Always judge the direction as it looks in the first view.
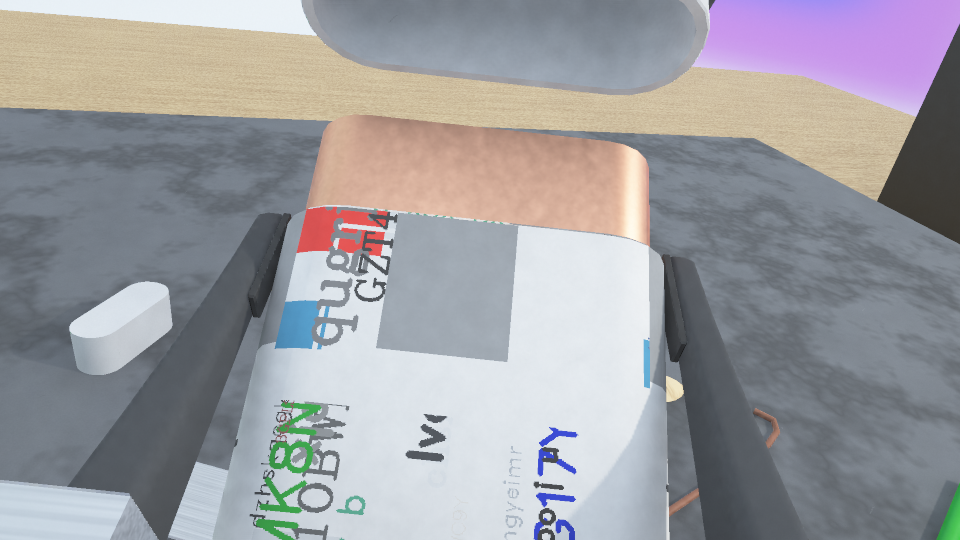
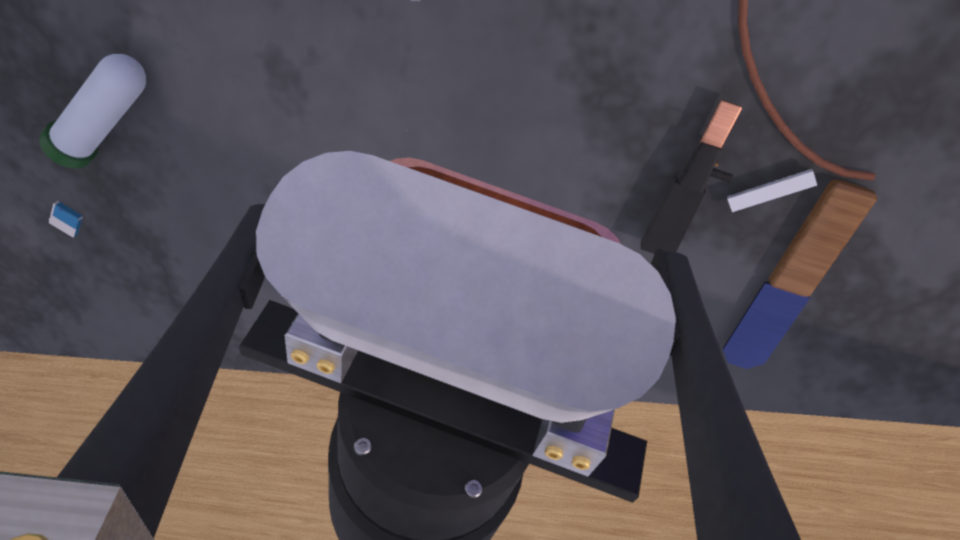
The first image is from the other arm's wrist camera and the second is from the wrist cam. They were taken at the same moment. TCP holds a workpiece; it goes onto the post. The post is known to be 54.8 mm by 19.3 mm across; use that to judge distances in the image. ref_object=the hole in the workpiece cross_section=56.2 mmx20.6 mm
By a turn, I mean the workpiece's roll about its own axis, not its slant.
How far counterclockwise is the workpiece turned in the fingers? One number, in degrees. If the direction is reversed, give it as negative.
14
